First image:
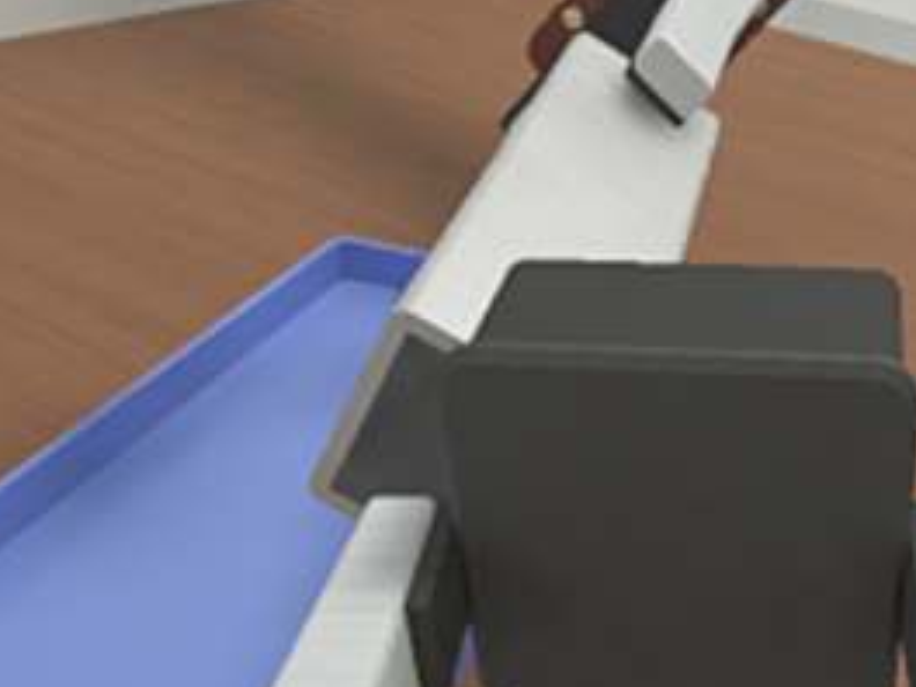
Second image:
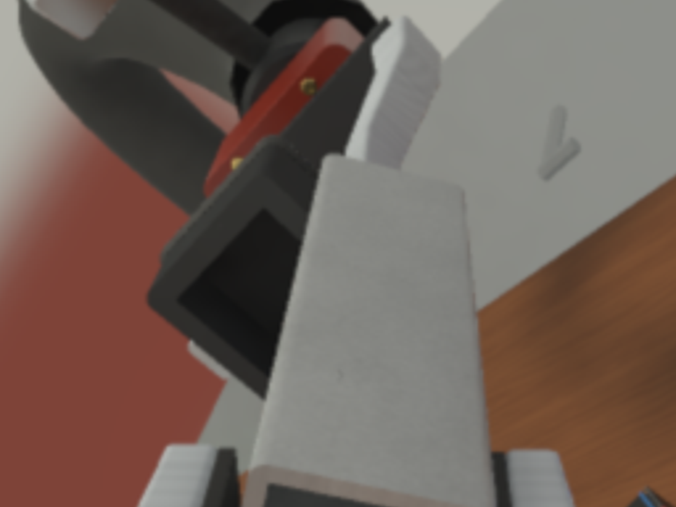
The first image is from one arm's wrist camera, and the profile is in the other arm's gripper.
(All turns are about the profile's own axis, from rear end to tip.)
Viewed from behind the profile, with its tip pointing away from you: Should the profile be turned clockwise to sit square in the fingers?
no
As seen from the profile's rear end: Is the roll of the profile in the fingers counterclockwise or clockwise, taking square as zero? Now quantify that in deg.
13 degrees clockwise
